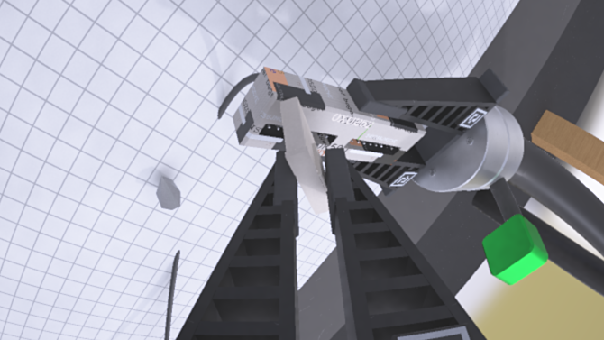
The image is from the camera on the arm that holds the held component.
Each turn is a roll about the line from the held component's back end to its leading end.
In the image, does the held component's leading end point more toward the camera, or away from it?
away
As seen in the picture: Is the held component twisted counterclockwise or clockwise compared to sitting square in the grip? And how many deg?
14 degrees counterclockwise
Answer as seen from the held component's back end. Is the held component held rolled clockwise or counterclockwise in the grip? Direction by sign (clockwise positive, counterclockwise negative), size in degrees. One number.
-14
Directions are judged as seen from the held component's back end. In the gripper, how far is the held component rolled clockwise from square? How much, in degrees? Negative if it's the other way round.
-14
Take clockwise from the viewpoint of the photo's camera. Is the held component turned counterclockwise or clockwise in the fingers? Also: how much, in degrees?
14 degrees counterclockwise
